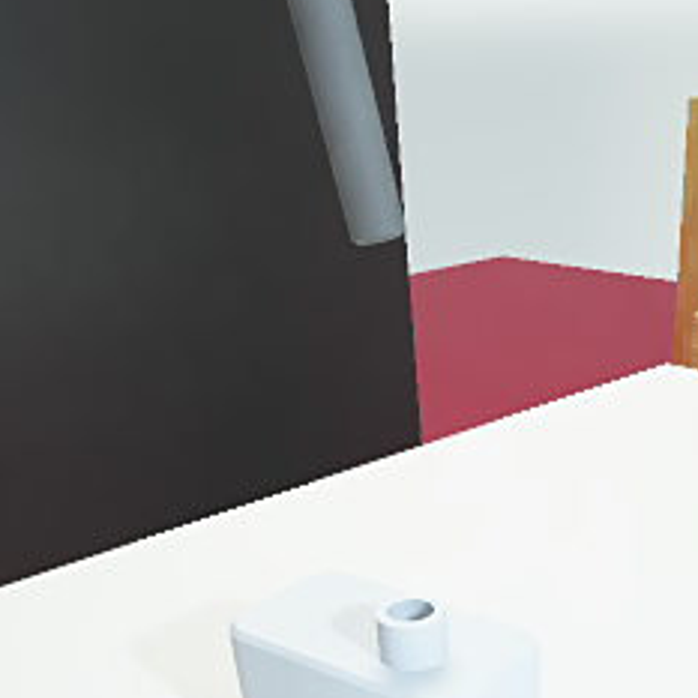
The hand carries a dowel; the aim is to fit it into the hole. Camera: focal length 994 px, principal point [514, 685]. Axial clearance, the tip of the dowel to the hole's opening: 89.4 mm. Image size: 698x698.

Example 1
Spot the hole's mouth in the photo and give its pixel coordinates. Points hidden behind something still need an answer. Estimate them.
[410, 610]

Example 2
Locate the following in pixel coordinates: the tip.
[380, 239]

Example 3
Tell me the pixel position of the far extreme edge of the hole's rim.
[409, 599]

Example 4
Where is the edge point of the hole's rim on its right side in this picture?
[434, 608]

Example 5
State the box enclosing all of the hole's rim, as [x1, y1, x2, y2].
[386, 599, 434, 621]

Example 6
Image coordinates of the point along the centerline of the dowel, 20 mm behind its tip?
[353, 133]

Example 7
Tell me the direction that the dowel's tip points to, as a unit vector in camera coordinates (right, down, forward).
[0.20, 0.83, 0.52]

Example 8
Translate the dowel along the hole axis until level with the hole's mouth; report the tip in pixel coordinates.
[413, 613]

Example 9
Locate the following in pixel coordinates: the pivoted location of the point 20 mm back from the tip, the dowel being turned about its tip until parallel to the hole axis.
[370, 131]

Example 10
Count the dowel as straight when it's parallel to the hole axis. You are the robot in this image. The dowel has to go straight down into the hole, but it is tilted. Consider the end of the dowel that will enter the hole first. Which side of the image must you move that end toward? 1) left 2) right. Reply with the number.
1

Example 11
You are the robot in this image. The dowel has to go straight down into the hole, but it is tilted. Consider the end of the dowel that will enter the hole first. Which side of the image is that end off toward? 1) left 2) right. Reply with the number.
2

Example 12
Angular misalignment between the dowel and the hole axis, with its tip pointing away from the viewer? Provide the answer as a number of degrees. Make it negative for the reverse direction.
-2

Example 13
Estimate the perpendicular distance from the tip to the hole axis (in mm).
2.1
